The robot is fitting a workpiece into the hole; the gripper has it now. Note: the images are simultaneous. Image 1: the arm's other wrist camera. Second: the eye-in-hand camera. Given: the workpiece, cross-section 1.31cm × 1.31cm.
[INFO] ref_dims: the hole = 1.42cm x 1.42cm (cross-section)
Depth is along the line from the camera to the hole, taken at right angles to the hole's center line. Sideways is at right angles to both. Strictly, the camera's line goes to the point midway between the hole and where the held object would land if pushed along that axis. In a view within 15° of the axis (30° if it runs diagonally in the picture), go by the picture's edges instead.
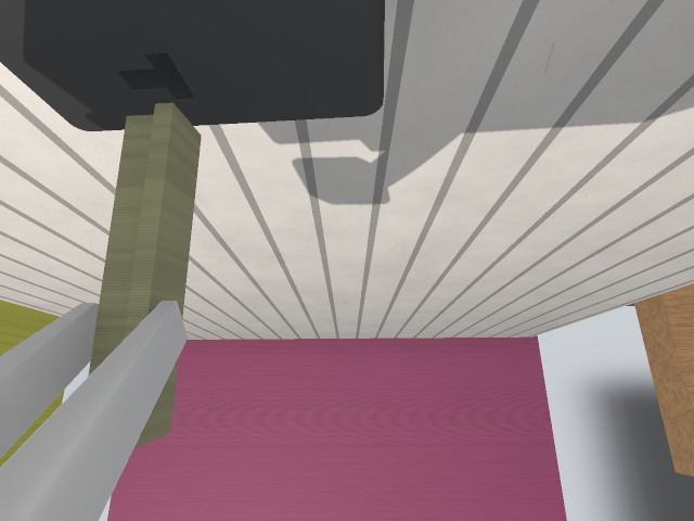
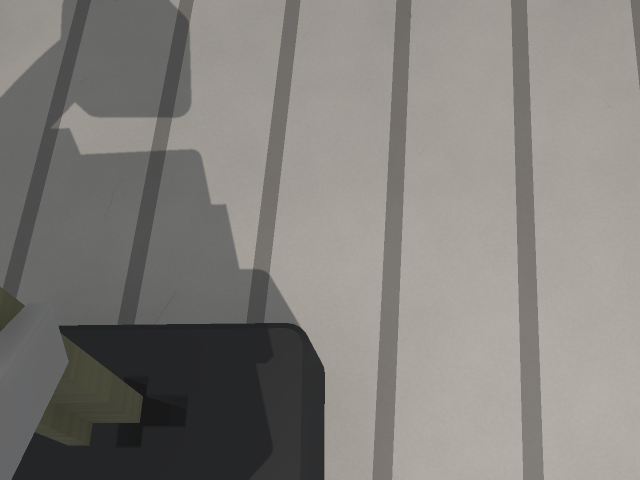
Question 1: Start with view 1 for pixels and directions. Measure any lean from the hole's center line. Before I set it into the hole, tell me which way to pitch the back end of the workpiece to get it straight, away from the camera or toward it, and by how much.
Toward the camera by 7°
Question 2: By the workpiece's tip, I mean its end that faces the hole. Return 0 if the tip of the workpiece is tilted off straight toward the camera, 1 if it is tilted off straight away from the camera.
0
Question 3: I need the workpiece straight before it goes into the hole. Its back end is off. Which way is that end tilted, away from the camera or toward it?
Away from the camera.
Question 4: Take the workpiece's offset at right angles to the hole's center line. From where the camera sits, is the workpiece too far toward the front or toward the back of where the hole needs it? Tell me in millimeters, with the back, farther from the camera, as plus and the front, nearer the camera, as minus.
-3.2 mm
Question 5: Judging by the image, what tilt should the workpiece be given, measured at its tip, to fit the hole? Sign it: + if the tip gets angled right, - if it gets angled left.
2°
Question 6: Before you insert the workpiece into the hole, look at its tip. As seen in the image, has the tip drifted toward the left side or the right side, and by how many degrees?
The left side, 2 degrees
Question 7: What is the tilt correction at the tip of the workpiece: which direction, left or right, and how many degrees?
Right, 2°
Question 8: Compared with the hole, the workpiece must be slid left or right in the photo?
Left
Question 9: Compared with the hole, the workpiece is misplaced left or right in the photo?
Right
